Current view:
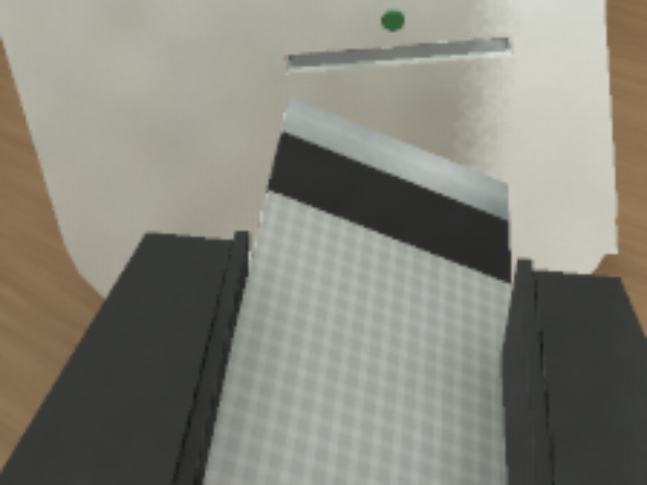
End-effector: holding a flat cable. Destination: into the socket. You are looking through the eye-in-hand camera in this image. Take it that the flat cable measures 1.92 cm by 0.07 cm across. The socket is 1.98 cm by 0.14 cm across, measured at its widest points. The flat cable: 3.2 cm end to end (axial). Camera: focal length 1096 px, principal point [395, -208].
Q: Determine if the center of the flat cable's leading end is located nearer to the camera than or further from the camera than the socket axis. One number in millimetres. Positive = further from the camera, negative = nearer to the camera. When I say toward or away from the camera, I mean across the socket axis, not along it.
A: 1
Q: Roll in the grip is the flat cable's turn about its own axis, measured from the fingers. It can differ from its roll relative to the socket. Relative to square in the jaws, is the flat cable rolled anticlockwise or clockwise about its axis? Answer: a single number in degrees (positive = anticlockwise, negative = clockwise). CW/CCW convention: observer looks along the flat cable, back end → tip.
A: -19.4
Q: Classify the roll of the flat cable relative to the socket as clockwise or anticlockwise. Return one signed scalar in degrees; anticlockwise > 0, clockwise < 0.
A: -31.3
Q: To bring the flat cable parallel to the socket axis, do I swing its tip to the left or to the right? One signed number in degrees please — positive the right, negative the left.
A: -1.4
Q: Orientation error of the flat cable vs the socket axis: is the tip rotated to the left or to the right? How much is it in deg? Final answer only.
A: Right, 1.4°
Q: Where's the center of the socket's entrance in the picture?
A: [398, 55]
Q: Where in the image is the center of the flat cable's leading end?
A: [398, 143]
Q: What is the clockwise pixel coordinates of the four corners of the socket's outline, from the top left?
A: [287, 57], [508, 39], [509, 52], [290, 69]
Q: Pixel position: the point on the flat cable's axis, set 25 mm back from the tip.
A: [371, 435]
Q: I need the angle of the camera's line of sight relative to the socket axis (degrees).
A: 35.8°
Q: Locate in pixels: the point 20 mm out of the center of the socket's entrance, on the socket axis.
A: [387, 220]
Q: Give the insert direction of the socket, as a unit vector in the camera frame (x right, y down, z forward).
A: [0.04, -0.38, 0.92]
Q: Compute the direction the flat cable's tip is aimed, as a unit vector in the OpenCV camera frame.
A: [0.07, -0.40, 0.91]
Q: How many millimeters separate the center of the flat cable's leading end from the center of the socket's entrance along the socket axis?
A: 11 mm
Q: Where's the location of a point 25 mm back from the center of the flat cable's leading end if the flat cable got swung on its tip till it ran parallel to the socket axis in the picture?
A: [382, 428]
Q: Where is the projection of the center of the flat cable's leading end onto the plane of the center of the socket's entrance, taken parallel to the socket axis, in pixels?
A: [403, 60]
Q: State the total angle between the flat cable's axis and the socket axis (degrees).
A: 2.0°
